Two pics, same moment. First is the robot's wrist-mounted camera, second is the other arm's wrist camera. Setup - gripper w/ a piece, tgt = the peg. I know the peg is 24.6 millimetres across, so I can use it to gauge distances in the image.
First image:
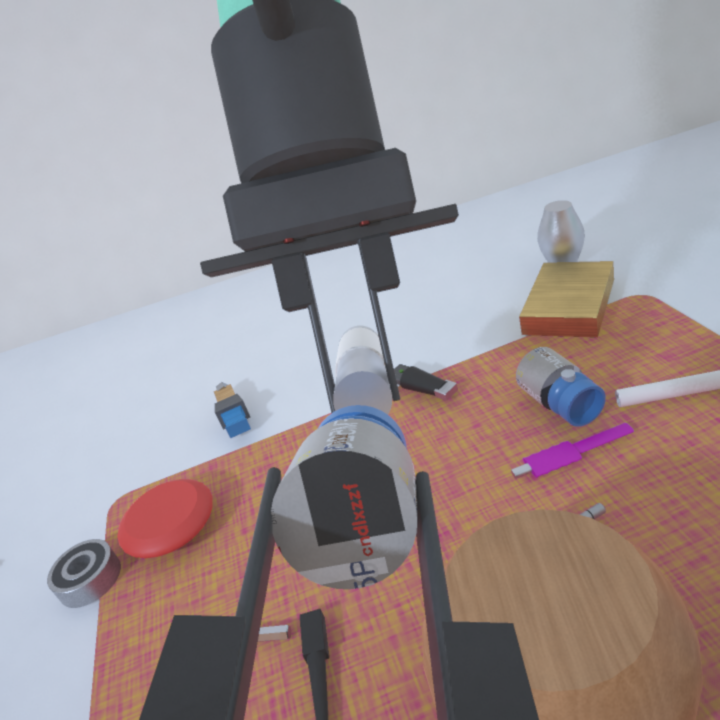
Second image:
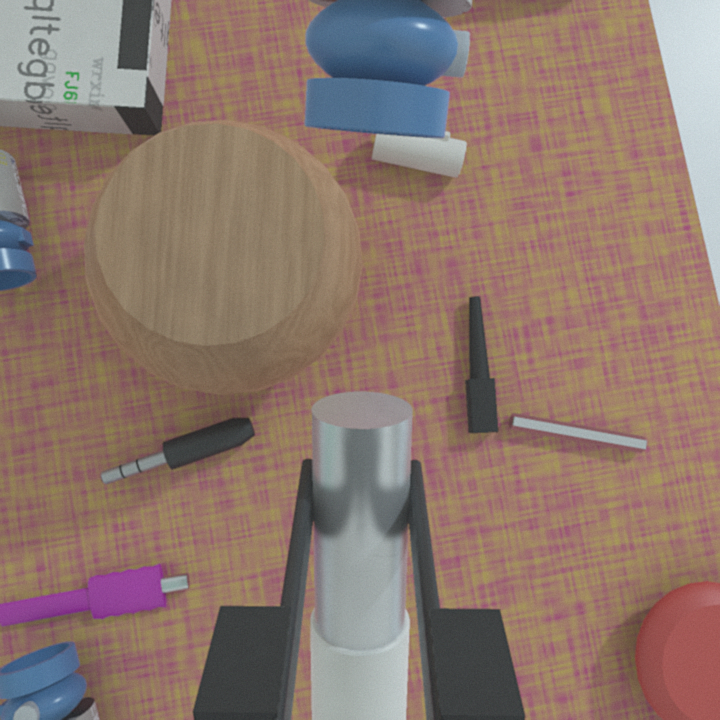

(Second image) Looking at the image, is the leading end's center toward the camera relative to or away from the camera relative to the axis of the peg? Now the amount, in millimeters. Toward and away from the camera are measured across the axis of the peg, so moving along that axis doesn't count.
away, 0.9 mm
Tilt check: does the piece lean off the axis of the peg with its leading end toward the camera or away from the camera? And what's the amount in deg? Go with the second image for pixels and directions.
away, 1°
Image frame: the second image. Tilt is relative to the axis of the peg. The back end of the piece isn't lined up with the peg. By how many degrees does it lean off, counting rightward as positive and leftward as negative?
+4°
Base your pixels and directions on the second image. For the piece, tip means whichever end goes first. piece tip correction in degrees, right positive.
4
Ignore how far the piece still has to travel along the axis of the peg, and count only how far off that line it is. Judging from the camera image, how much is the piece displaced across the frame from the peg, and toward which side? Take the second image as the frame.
2.0 mm toward the right
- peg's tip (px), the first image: (362, 400)
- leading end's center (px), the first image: (359, 451)
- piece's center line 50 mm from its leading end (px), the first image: (344, 514)
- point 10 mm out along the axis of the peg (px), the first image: (363, 406)
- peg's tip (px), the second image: (362, 408)
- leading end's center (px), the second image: (374, 132)
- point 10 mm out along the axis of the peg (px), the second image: (362, 369)
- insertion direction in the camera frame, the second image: [-0.01, 0.96, 0.30]
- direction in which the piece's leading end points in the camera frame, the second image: [-0.08, 0.94, 0.32]
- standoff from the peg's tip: 63.7 mm
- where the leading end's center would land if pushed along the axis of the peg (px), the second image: (370, 407)
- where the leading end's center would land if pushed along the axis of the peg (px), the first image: (358, 403)
